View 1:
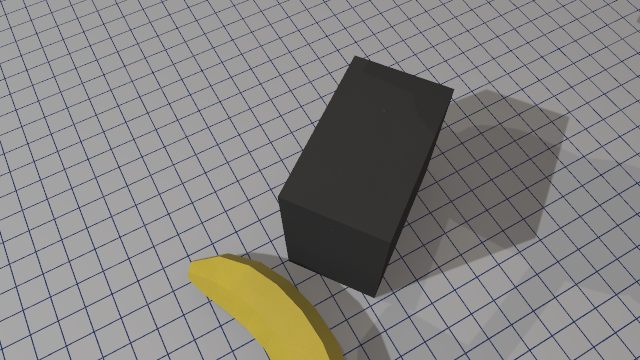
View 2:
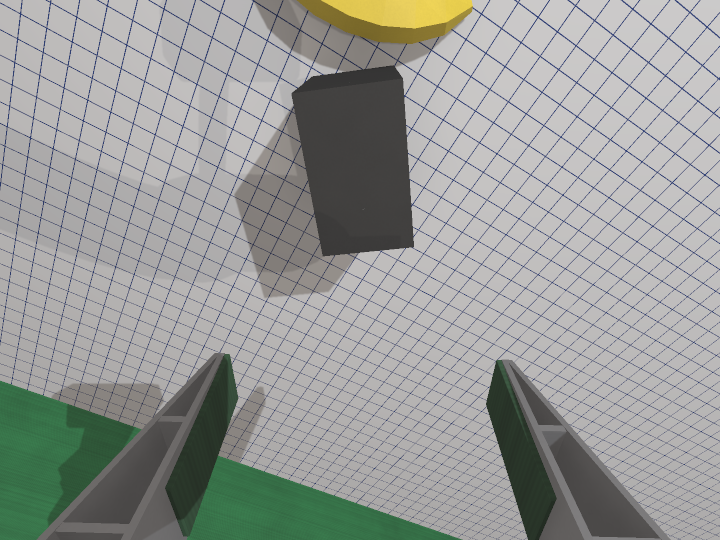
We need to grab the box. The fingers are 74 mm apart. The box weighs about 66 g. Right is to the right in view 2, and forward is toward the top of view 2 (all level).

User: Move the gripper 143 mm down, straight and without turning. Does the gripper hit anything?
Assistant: No

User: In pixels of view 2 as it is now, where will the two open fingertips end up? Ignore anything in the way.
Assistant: (303, 200) and (428, 202)
